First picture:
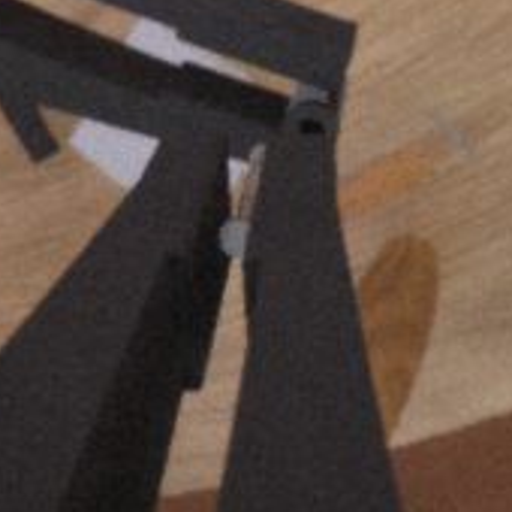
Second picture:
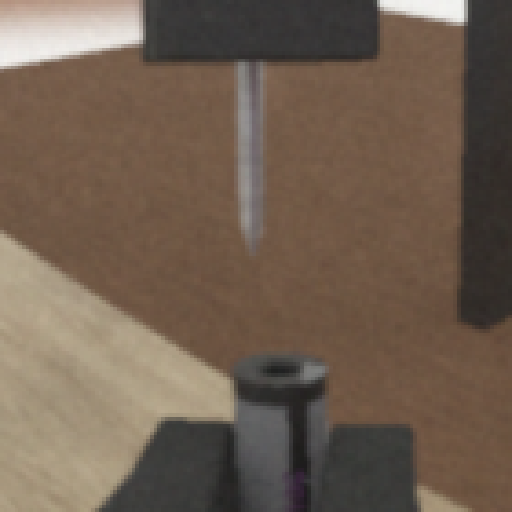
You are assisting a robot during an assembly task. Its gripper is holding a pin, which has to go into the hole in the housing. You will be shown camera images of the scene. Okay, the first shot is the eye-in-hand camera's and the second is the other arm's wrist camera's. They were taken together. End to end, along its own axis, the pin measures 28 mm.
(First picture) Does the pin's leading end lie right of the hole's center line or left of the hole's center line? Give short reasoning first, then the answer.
Tip at (261, 143), hole at (310, 131)
Gap along the axis ≈ 13.1 mm
Pushed straight in, it lands at (274, 111)
Its miss has a component of 40.0 px left
Scale that way ≈ 6.23 px/mm
Offset = 40.0 / 6.23 = 6.4 mm
Final answer: left

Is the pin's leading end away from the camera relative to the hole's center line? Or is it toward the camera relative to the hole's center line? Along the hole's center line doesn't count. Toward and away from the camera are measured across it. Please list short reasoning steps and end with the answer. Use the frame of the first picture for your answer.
The first picture: tip at (261, 143), hole at (310, 131)
The second picture: tip at (253, 255), hole at (279, 368)
Let g be the gap along the axis, d the offset away from the first picture's camera, and s the offset to the right in the first picture
s ≈ -6.4 mm
In the first picture it looks 3.7 mm out along the axis: 0.4 g + 0.92 d + 0.05 s = 3.7
In the second picture it looks 10.1 mm out along the axis: 0.94 g - 0.04 d + 0.35 s = 10.1
Solving: g = 13.1 mm, d = -1.3 mm
Final answer: toward

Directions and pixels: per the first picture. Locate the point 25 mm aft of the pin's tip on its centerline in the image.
(243, 225)

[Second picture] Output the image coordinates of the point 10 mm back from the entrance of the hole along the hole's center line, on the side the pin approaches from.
(277, 271)

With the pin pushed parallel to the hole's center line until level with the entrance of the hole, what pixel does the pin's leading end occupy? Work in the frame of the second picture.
(257, 391)
